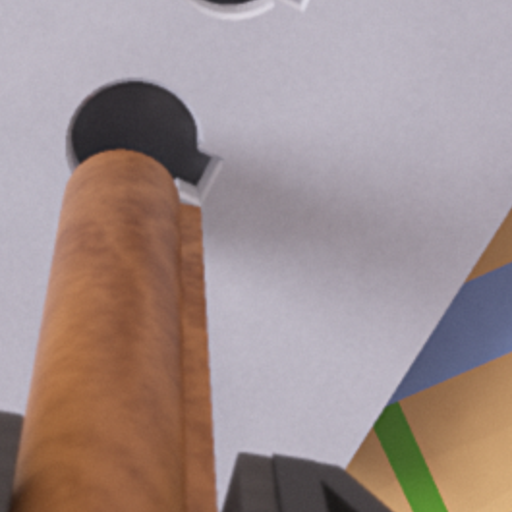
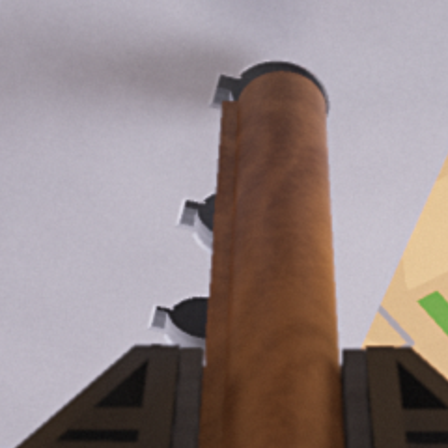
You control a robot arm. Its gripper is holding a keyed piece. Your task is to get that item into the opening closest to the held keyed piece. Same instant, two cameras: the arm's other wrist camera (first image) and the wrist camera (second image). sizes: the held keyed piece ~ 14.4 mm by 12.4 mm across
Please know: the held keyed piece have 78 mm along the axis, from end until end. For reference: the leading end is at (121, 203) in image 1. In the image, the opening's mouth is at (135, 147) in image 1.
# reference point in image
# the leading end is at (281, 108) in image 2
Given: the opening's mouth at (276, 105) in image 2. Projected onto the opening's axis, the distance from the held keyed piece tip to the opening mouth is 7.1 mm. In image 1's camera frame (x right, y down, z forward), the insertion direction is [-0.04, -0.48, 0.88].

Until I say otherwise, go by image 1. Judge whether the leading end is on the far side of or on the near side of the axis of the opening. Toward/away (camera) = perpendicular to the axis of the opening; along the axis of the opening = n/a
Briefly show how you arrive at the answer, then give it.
Image 1: leading end at (121, 203), opening at (135, 147)
Image 2: leading end at (281, 108), opening at (276, 105)
Let g be the gap along the axis, d the offset away from image 1's camera, and s the offset to the right in image 1
s ≈ -1.7 mm
In image 1 it looks 5.7 mm out along the axis: 0.29 g + 0.96 d + 0.02 s = 5.7
In image 2 it looks 0.5 mm out along the axis: 0.55 g - 0.8 d + 0.22 s = 0.5
Solving: g = 7.1 mm, d = 3.8 mm
Answer: Far side
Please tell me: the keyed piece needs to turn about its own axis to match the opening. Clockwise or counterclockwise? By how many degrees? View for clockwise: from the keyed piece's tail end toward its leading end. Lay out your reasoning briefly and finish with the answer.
Across its leading end, its midline runs from (61, 192) to (181, 214)
Matched to the opening, that would run from (65, 178) to (176, 228)
So it's rolled about 15° counterclockwise
Answer: Clockwise, 15°
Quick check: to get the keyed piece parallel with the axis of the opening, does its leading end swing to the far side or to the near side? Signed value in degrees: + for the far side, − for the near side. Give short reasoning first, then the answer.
If it were straight, the keyed piece would be seen about 19° from end-on
It's seen about 23° from end-on
Its tail end leans 23 - 19 = 4° to the far side, so its leading end points to the near side
Answer: 4
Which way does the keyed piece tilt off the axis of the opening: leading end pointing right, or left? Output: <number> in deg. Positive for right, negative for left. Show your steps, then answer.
Leading end at (121, 203)
50 mm back along its center line: (101, 472)
If it were straight, that would be at (129, 437)
The difference has a component of 29.9 px left
At about 13.82 px/mm, that's 29.9 / 13.82 = 2.2 mm
Its tail end leans asin(2.2 / 50) = 3° that way, so its leading end points right
Answer: 3
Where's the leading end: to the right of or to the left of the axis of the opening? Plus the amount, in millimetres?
Left, 1.7 mm
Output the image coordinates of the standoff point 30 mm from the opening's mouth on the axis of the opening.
(141, 248)
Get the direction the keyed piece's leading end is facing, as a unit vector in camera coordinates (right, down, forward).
[0.00, -0.53, 0.85]
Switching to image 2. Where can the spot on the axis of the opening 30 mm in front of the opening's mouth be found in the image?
(269, 237)
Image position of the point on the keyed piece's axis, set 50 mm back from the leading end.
(281, 342)
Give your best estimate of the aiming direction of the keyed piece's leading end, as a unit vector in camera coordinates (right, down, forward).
[0.01, -0.65, 0.76]
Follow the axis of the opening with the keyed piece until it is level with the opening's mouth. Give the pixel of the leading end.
(282, 80)
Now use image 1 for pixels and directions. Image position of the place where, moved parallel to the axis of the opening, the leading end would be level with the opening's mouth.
(121, 181)
